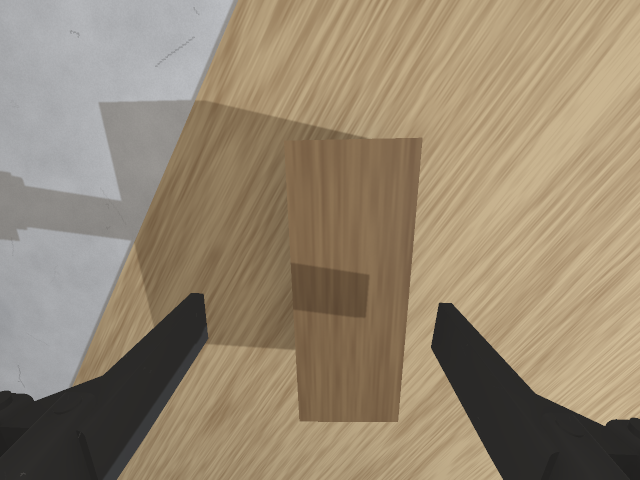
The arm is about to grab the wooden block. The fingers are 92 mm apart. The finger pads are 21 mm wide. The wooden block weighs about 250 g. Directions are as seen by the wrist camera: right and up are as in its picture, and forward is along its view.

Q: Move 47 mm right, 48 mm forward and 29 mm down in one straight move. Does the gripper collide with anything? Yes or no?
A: Yes
